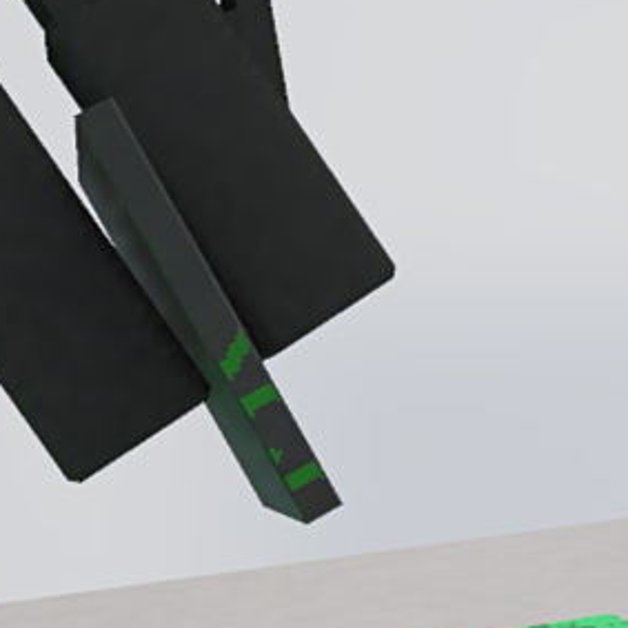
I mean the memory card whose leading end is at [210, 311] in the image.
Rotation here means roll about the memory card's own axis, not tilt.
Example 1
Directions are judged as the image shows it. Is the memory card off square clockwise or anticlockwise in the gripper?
clockwise
